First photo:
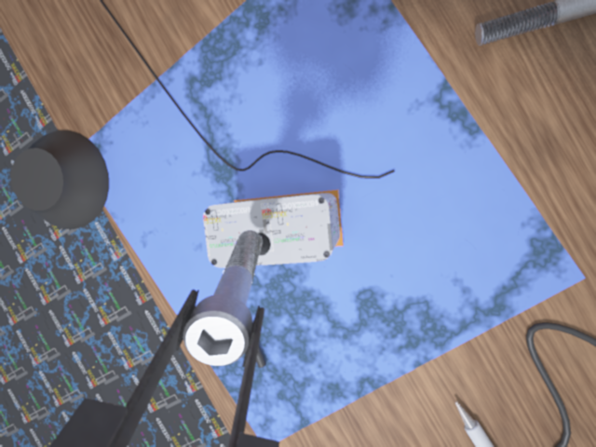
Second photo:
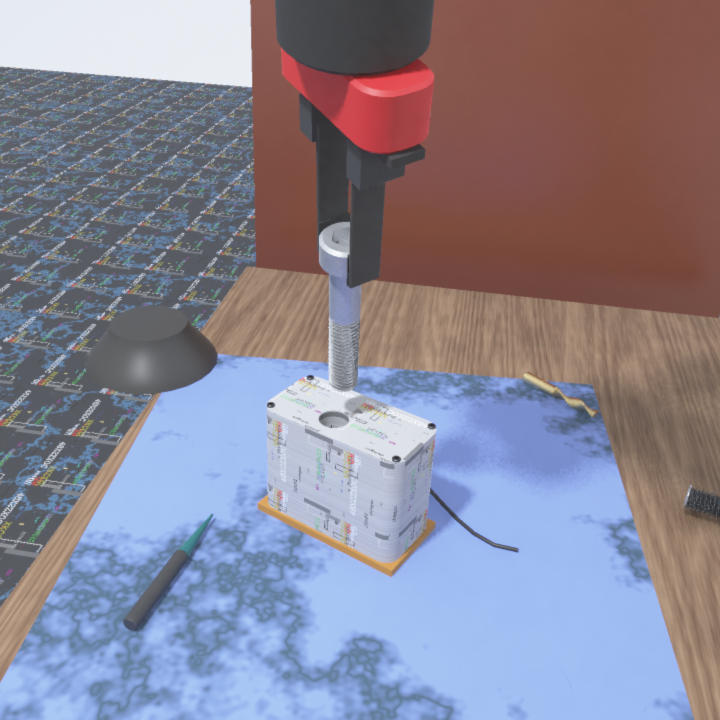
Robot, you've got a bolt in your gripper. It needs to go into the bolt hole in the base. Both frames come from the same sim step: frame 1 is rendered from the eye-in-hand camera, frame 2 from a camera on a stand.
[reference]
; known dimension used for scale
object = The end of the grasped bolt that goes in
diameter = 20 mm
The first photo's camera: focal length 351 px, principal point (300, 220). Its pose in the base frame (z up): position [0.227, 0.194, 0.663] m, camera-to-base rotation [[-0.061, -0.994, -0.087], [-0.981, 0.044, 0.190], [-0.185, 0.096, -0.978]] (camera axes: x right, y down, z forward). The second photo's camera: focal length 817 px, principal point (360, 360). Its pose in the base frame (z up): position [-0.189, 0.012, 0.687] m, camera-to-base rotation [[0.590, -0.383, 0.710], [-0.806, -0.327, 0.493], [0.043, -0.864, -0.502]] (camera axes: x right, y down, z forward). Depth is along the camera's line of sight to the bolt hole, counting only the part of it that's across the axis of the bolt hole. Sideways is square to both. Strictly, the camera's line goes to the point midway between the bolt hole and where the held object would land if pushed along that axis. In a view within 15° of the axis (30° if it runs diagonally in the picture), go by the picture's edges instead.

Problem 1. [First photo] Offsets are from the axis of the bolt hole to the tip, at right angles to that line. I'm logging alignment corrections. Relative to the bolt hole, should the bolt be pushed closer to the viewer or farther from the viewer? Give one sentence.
It should be pushed farther from the viewer.

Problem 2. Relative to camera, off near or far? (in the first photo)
Near

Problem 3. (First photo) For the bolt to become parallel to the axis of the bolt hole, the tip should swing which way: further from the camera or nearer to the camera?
nearer

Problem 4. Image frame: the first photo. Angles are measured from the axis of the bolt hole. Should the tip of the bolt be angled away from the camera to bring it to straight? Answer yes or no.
no

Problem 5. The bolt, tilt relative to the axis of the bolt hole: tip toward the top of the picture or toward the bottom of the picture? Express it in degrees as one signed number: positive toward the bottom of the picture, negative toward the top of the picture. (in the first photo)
-17
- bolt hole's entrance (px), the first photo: (259, 244)
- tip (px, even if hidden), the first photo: (250, 241)
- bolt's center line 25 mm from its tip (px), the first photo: (245, 254)
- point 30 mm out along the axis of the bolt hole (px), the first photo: (248, 250)
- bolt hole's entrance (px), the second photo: (333, 419)
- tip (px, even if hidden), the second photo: (343, 381)
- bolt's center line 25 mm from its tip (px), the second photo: (343, 356)
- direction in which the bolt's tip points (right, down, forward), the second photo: [-0.03, 0.68, 0.74]
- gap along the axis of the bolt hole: 27.5 mm
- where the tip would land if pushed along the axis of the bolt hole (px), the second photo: (341, 415)
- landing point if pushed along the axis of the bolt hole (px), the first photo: (260, 236)

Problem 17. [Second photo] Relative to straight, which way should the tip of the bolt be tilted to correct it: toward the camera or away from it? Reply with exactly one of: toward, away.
toward

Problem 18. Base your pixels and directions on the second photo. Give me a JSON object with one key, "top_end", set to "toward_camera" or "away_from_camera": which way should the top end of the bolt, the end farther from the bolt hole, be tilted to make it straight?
{"top_end": "away_from_camera"}

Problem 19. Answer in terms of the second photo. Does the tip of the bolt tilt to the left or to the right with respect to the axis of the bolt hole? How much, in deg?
1° right

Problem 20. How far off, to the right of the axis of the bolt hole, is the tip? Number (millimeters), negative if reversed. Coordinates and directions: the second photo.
5.3

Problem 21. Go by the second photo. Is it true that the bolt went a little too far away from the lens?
Yes

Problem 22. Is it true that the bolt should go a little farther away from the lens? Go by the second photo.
No
